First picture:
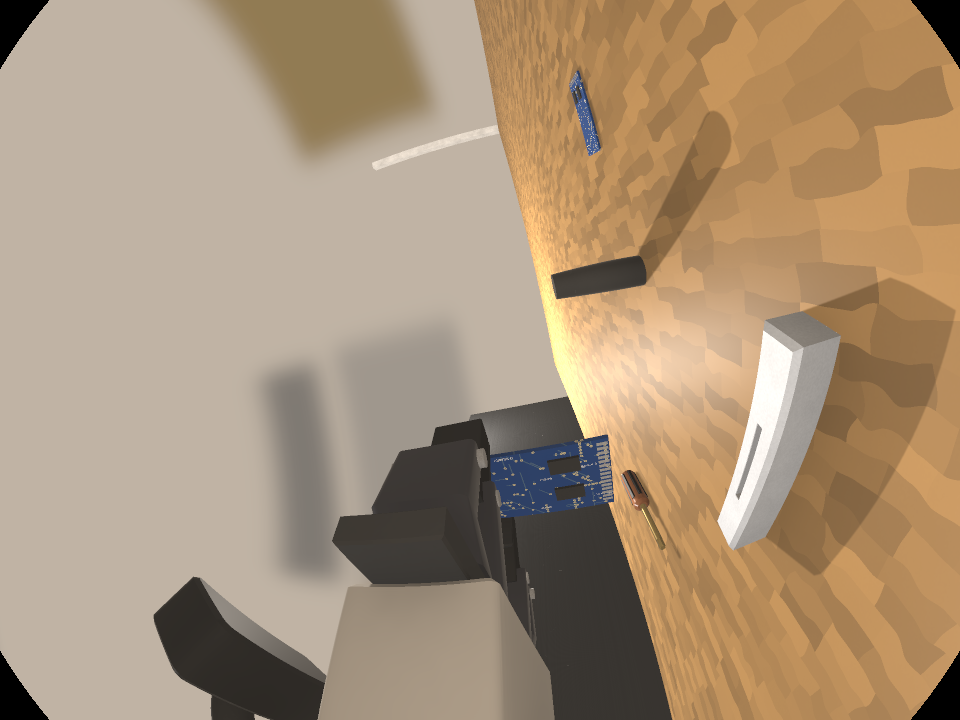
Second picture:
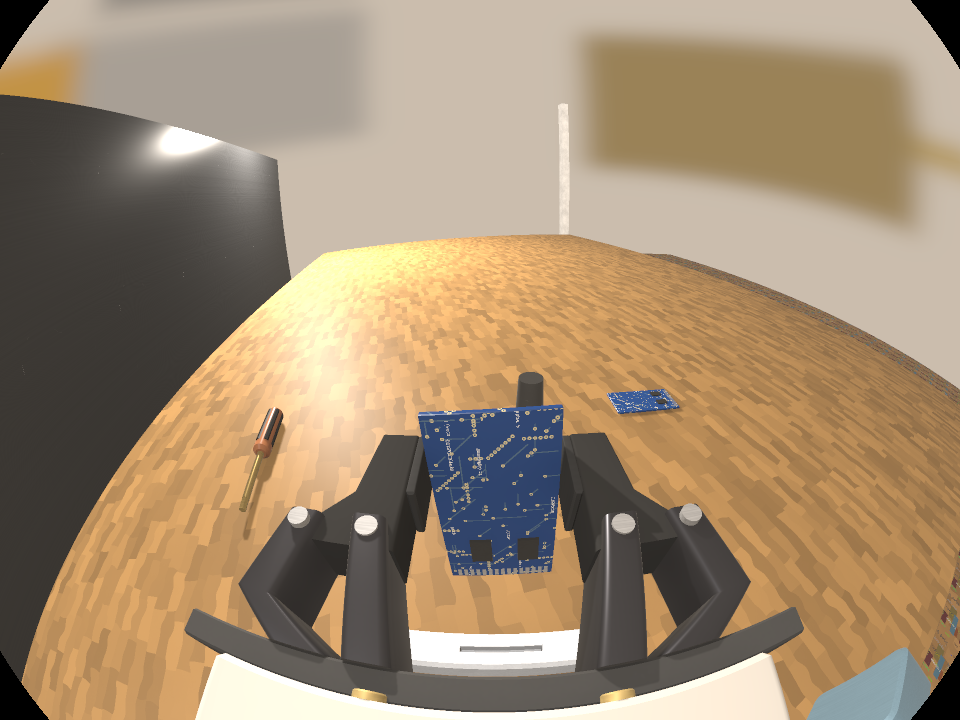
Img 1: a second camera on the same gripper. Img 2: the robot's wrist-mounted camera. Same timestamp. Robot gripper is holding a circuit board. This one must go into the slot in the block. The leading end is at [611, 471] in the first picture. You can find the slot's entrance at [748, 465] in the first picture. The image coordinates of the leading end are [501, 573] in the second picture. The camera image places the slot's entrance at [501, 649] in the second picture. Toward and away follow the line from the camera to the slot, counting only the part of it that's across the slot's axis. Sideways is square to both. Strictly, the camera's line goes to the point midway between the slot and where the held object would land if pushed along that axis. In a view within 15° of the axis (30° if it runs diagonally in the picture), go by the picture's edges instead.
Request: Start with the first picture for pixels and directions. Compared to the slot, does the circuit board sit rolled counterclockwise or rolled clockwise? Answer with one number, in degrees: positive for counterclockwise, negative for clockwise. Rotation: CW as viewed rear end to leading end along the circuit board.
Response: 0

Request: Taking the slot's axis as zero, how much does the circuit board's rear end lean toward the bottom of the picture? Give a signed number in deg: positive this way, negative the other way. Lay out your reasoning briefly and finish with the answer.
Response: Leading end at [611, 471]
30 mm back along its center line: [525, 485]
If it were straight, that would be at [524, 487]
The difference has a component of 2.3 px toward the top of the picture
At about 2.87 px/mm, that's 2.3 / 2.87 = 0.8 mm
Its rear end leans asin(0.8 / 30) = 2° that way, so its leading end points toward the bottom of the picture
Answer: -2

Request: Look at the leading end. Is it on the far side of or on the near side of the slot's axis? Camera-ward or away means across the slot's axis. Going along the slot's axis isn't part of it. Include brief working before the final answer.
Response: The first picture: leading end at [611, 471], slot at [748, 465]
The second picture: leading end at [501, 573], slot at [501, 649]
Let g be the gap along the axis, d the offset away from the first picture's camera, and s the offset downward in the first picture
s ≈ -11.0 mm
In the first picture it looks 43.9 mm out along the axis: 0.87 g + 0.5 d + 0.02 s = 43.9
In the second picture it looks -1.5 mm across the axis (right is positive): -0.82 d - 0.57 s = -1.5
Solving: g = 45.3 mm, d = 9.5 mm
Answer: Far side
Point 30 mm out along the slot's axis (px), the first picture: [669, 491]
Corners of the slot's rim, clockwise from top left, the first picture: [757, 423], [761, 428], [738, 499], [735, 494]
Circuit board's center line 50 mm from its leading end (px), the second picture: [493, 460]
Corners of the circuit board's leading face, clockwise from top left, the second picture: [453, 571], [550, 568], [551, 571], [452, 575]
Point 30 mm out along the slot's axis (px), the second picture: [503, 627]
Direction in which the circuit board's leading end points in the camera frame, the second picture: [0.08, 0.93, 0.37]
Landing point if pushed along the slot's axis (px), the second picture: [500, 619]
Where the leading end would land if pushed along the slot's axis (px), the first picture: [728, 438]

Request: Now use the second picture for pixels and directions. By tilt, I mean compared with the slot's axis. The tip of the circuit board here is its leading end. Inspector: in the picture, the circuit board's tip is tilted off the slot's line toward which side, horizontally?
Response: Right

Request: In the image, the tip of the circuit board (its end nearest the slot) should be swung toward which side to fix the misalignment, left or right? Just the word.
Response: left

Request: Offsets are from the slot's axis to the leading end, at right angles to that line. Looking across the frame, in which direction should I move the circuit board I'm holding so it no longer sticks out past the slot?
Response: To the right.

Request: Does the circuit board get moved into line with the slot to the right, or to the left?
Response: right

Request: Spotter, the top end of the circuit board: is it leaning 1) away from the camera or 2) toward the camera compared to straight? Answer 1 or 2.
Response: 1

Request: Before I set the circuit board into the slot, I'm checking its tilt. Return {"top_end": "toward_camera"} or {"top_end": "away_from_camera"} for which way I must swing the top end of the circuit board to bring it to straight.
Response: {"top_end": "toward_camera"}
